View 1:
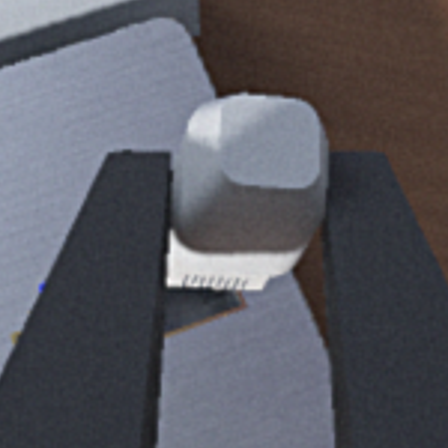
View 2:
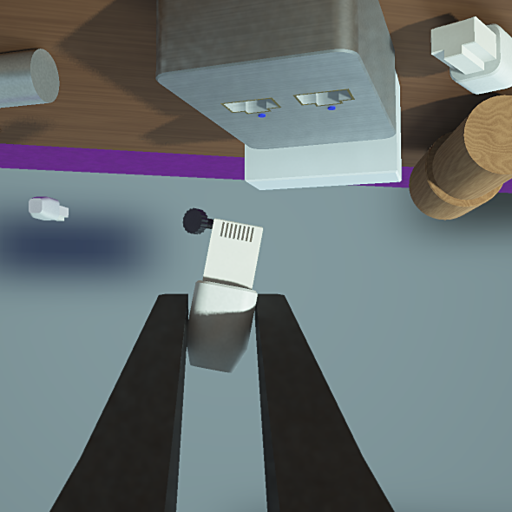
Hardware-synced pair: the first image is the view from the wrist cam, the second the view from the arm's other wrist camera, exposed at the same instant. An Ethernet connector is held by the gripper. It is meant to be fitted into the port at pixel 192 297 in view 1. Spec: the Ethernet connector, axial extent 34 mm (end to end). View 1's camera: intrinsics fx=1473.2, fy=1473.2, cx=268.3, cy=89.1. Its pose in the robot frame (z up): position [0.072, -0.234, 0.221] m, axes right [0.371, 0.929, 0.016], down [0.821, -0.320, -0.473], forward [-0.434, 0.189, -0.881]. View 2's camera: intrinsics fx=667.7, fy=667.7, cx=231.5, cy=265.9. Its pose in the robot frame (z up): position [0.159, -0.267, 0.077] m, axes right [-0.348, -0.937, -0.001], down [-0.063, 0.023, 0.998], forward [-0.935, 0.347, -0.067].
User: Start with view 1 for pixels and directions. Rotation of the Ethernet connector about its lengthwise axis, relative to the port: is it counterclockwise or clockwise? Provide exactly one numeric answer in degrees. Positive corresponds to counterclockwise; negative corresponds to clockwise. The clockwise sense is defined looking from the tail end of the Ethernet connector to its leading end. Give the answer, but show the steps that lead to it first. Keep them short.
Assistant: Across its leading end, its midline runs from [163, 258] to [259, 264]
Matched to the port, that would run from [166, 275] to [256, 248]
So it's rolled about 21° clockwise
Answer: -21
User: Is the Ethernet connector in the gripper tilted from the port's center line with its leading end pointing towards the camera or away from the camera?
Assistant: away
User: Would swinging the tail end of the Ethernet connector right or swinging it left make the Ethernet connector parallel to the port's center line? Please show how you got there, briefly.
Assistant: Leading end at [212, 261]
30 mm back along its center line: [261, 159]
If it were straight, that would be at [207, 152]
The difference has a component of 53.7 px right
At about 9.87 px/mm, that's 53.7 / 9.87 = 5.4 mm
Its tail end leans asin(5.4 / 30) = 10° that way, so its leading end points left
Answer: left
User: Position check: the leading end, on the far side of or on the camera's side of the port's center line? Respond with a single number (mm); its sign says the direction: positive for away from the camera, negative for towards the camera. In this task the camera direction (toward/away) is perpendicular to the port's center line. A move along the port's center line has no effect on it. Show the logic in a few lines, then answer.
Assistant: View 1: leading end at [212, 261], port at [192, 297]
View 2: leading end at [238, 224], port at [251, 105]
Let g be the gap along the axis, d the offset away from view 1's camera, and s the offset to the right in view 1
s ≈ 2.9 mm
In view 1 it looks 4.0 mm out along the axis: 0.35 g + 0.94 d - 0.02 s = 4.0
In view 2 it looks 27.6 mm out along the axis: 0.95 g + 0.3 d + 0.01 s = 27.6
Solving: g = 31.3 mm, d = -7.4 mm
Answer: -7.4
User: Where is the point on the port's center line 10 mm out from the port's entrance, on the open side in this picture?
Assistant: [190, 271]
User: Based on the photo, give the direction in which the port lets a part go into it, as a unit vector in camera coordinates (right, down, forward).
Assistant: [-0.02, 0.47, 0.88]
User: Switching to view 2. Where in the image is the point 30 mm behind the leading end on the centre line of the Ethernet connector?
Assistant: [215, 349]
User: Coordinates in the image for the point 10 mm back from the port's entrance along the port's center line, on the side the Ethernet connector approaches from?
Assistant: [251, 144]
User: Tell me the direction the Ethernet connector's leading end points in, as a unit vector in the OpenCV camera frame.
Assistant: [0.18, -0.98, 0.09]
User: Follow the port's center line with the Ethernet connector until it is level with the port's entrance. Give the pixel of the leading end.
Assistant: [238, 96]
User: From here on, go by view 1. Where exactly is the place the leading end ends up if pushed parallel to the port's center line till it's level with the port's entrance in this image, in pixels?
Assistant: [216, 345]
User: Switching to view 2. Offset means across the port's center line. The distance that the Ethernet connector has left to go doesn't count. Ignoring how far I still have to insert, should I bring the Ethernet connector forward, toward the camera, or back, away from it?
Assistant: I should bring it back.
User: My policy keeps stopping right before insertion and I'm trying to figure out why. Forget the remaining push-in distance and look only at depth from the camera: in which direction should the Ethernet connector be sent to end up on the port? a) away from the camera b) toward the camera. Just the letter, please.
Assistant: a
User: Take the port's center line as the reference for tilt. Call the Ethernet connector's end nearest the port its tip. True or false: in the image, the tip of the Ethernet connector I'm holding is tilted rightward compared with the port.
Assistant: True
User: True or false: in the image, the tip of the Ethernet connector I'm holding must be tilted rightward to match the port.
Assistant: False
